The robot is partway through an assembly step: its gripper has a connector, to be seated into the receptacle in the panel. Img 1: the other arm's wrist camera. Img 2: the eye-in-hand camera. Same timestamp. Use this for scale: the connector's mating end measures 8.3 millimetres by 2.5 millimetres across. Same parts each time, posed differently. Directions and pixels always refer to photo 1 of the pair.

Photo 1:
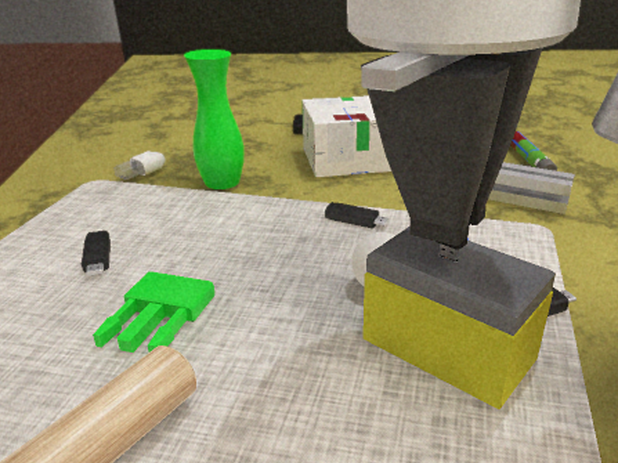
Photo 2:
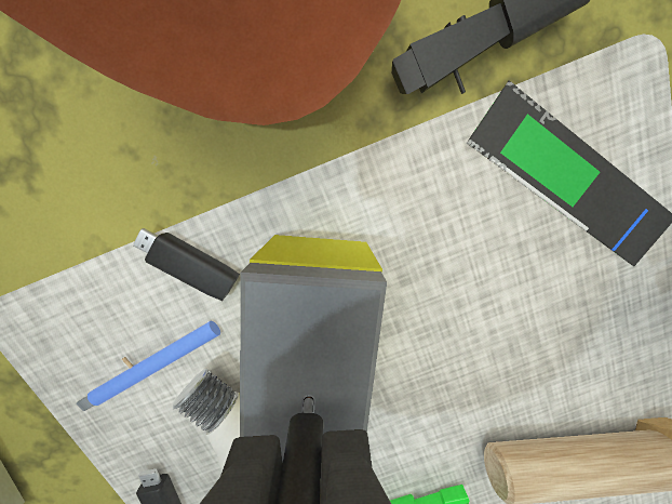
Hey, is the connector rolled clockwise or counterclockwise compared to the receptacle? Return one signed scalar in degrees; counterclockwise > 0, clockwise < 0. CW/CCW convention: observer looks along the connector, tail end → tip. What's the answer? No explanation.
0
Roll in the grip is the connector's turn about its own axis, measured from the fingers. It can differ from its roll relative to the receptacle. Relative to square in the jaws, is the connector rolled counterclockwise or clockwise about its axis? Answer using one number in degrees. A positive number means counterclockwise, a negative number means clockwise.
-7
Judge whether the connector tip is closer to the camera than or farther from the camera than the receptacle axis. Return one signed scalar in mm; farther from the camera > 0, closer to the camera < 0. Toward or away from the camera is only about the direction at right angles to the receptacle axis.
0.1
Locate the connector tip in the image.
(448, 256)
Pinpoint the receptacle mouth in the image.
(448, 257)
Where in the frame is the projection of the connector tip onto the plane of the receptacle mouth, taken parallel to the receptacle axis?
(448, 256)

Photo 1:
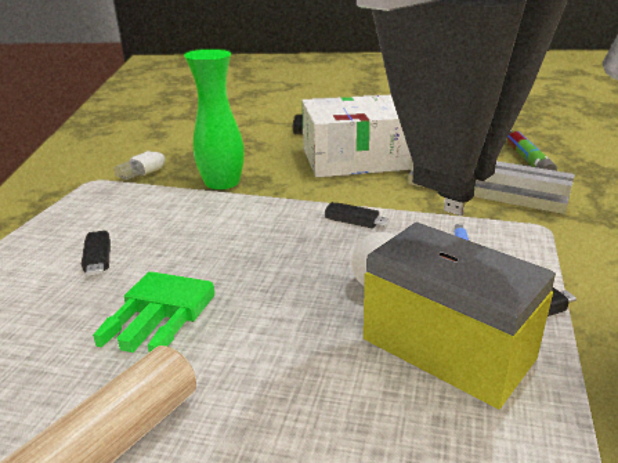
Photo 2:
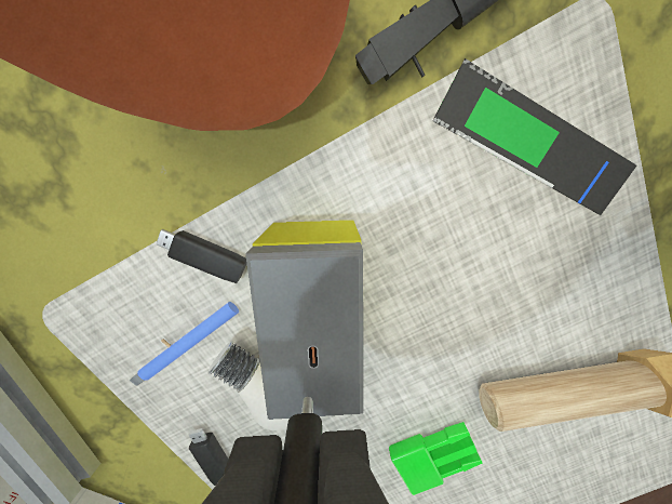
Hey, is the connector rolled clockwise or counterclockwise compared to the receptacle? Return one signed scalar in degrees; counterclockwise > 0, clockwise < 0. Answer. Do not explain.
0
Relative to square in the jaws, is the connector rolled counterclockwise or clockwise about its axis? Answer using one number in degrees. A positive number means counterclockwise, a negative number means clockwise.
0
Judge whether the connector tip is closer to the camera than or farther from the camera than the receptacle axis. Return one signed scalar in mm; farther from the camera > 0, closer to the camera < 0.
0.0
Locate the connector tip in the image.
(453, 212)
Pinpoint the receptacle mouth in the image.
(448, 257)
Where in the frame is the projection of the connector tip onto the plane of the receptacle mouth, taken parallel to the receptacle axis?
(448, 257)

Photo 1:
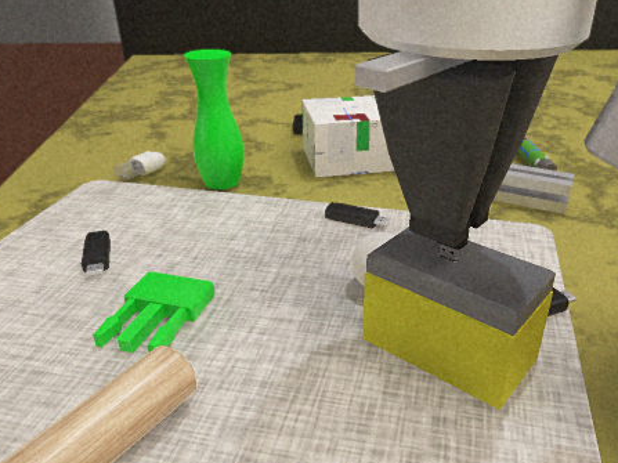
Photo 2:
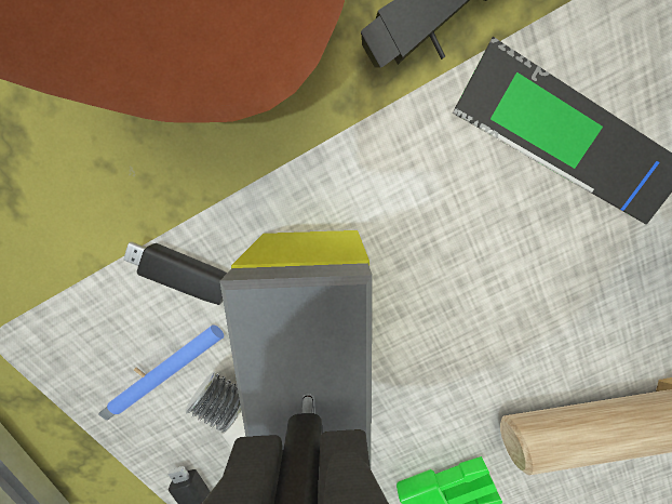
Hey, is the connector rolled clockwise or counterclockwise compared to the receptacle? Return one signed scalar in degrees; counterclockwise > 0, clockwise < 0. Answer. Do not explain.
0
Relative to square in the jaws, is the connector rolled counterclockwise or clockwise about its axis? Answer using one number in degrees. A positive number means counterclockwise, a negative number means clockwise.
0
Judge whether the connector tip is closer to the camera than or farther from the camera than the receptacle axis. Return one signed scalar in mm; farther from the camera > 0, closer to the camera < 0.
0.0
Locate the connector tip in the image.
(448, 256)
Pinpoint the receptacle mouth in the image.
(448, 257)
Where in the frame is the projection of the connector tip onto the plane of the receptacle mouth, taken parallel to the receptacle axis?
(448, 257)

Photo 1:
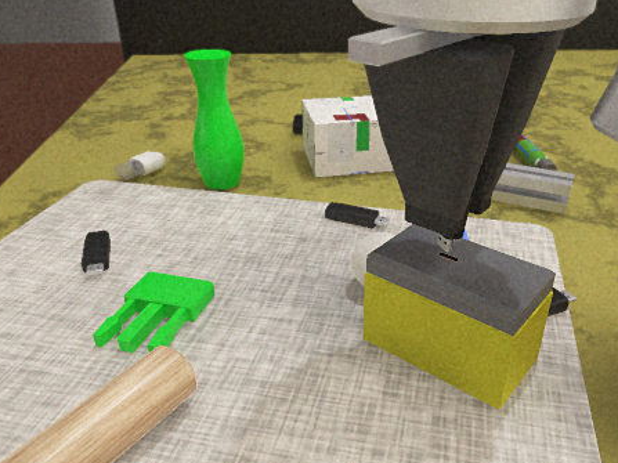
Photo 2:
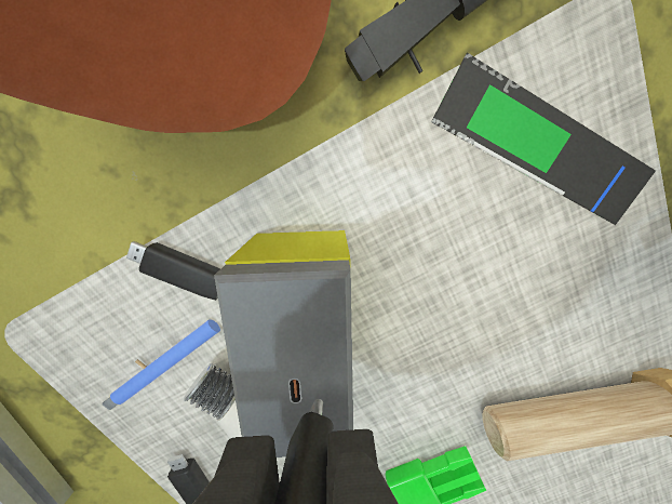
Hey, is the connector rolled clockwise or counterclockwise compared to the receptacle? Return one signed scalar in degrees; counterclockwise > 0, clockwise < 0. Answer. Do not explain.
-25
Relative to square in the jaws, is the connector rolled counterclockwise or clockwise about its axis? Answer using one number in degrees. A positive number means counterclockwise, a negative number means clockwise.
-26
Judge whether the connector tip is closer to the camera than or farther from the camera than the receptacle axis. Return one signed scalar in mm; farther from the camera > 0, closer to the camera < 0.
-6.0
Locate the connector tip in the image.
(443, 247)
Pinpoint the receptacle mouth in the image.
(448, 257)
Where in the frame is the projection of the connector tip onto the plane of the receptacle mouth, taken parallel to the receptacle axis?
(441, 264)

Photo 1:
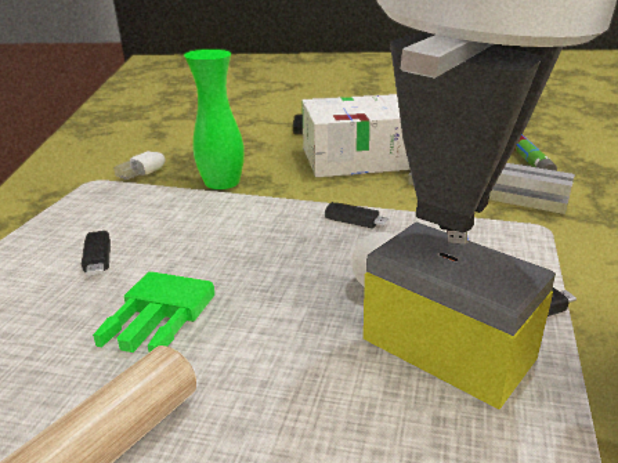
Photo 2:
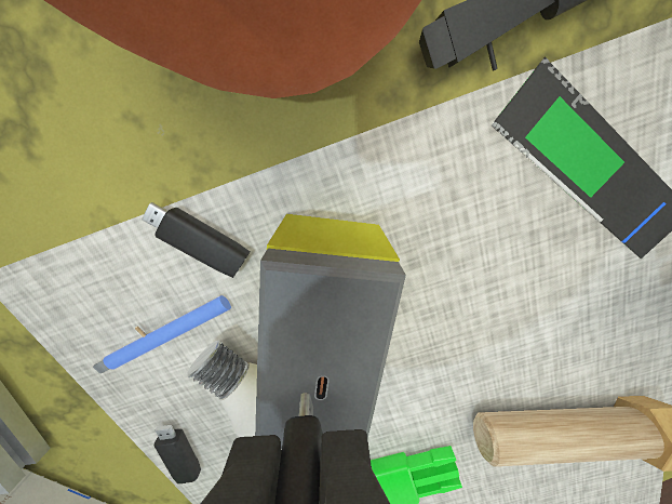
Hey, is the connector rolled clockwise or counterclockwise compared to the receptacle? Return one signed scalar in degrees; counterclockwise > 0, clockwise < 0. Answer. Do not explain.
13
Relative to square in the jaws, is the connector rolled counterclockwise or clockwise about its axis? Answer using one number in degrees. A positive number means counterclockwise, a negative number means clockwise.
5
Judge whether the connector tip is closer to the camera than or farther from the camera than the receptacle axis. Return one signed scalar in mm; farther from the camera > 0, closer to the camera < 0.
2.8
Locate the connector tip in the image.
(457, 242)
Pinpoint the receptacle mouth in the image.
(448, 257)
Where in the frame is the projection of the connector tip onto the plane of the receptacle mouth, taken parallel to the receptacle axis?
(456, 254)

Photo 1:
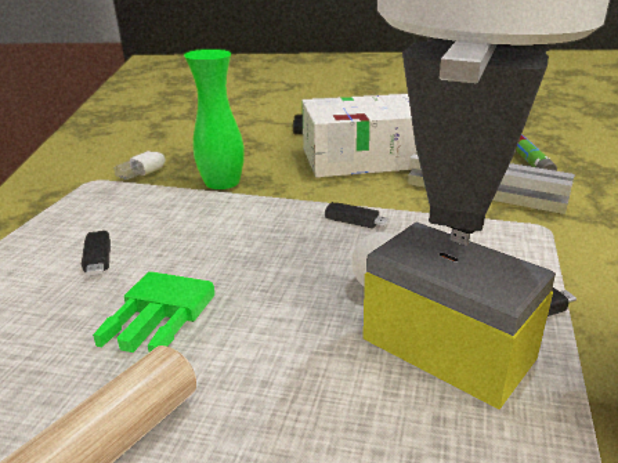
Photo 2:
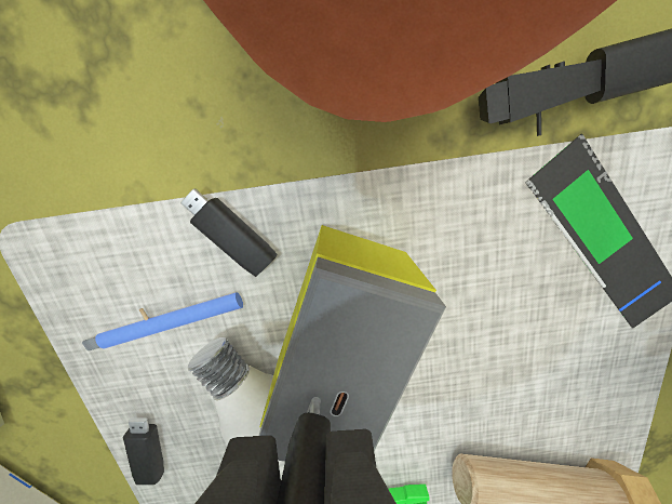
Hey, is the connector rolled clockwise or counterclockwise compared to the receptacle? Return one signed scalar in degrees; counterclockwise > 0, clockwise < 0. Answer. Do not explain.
0
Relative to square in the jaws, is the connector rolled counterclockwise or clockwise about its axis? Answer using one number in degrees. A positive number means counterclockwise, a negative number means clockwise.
-20
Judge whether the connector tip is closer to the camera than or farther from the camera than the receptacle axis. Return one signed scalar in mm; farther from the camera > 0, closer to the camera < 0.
6.9
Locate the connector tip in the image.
(459, 242)
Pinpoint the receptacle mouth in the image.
(448, 257)
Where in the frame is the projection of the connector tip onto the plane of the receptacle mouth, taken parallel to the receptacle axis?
(458, 249)
